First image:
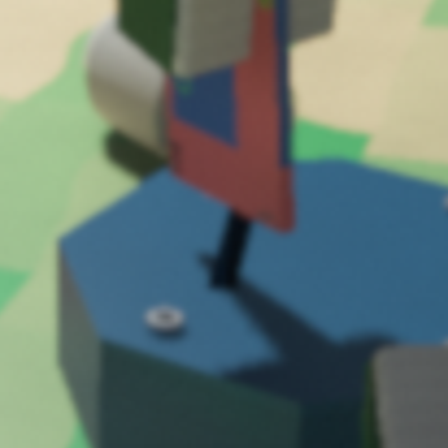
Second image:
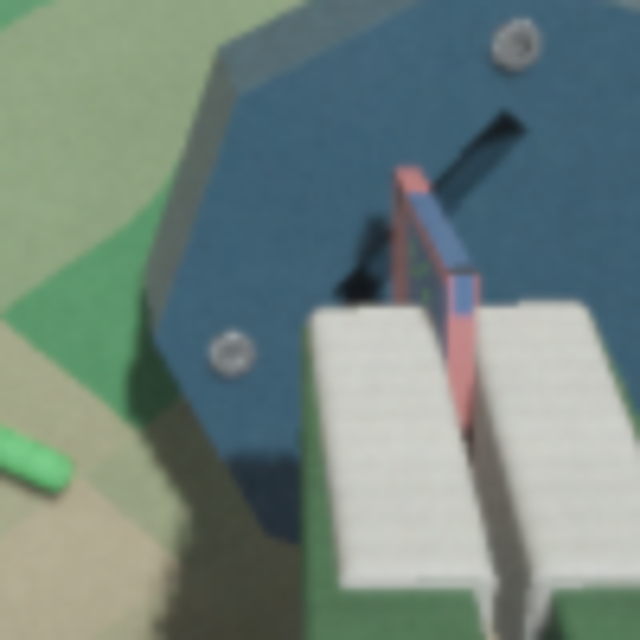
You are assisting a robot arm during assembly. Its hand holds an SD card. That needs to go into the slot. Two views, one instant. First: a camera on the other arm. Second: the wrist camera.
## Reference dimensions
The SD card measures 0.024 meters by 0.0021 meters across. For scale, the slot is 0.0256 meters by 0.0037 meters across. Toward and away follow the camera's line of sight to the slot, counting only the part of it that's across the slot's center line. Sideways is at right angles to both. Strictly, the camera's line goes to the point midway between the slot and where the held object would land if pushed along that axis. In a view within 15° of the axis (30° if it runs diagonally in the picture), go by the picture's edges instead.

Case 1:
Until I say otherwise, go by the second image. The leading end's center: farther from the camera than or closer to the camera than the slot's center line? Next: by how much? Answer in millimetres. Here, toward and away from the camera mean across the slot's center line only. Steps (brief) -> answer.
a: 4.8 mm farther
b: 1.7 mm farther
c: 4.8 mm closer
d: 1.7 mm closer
The second image: leading end at [404, 290], slot at [426, 215]
The first image: leading end at [230, 202], slot at [233, 245]
Let g be the gap along the axis, d the offset away from the second image's camera, and s the offset to the right in the second image
s ≈ -5.5 mm
In the second image it looks 4.9 mm out along the axis: 0.4 g + 0.92 d + 0.04 s = 4.9
In the first image it looks 5.4 mm out along the axis: 0.89 g - 0.18 d + 0.41 s = 5.4
Solving: g = 8.9 mm, d = 1.7 mm
Final answer: b

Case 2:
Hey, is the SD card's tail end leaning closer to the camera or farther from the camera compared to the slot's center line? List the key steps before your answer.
If it were straight, the SD card would be seen about 25° from end-on
It's seen about 20° from end-on
Its tail end leans 25 - 20 = 5° closer to the camera, so its leading end points farther from the camera
Final answer: Closer

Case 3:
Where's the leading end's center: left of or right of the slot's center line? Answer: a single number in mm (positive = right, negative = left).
-5.5

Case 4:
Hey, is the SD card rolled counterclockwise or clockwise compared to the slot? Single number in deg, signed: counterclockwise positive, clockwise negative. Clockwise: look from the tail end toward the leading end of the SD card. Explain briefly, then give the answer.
Across its leading end, its midline runs from [393, 291] to [415, 290]
Matched to the slot, that would run from [396, 284] to [412, 297]
So it's rolled about 42° counterclockwise
Final answer: 42

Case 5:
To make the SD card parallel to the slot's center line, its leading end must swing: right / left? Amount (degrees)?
Left, 2°

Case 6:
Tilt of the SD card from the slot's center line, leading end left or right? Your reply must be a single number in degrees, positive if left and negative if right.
-2
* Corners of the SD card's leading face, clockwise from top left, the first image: [170, 176], [183, 172], [295, 230], [281, 235]
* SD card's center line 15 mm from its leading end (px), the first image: [225, 90]
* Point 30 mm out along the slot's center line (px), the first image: [246, 27]
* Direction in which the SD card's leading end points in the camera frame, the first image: [0.06, 0.87, 0.49]
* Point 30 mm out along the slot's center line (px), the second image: [504, 337]
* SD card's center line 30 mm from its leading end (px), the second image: [455, 410]
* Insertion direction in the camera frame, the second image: [-0.05, -0.39, 0.92]
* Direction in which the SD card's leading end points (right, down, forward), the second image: [0.02, -0.33, 0.94]
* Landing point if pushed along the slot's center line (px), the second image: [386, 257]
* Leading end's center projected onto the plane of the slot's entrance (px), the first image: [227, 265]
